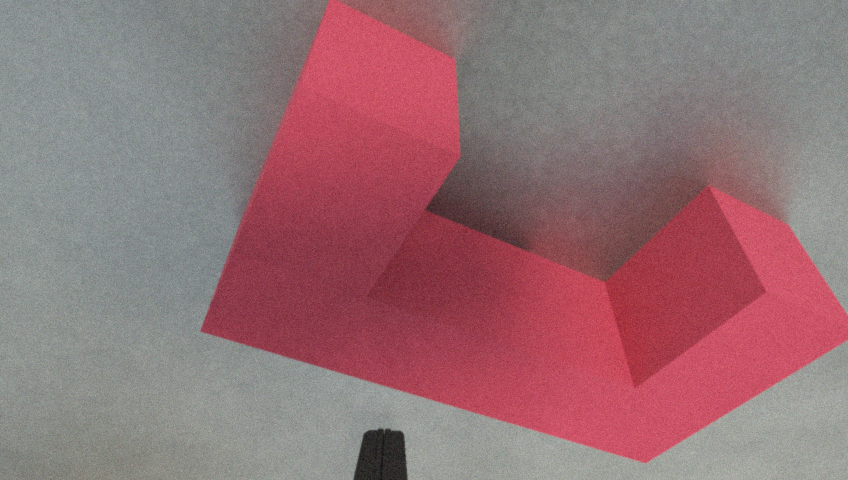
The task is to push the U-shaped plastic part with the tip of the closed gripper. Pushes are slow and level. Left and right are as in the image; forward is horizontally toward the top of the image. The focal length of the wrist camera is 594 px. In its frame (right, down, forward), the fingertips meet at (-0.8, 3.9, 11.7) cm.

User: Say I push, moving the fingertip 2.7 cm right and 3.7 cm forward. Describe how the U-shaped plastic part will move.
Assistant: It slides, and turns counterclockwise by about 25° (seen from above).
